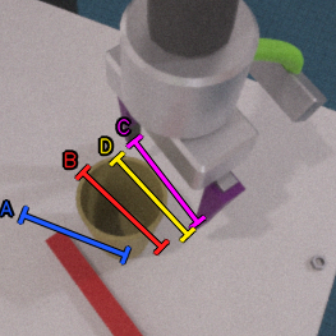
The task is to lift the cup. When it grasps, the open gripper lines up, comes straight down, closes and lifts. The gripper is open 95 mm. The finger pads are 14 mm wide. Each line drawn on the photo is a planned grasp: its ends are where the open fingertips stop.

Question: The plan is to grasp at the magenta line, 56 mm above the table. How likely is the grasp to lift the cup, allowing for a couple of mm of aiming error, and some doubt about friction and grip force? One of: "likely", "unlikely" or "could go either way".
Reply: unlikely
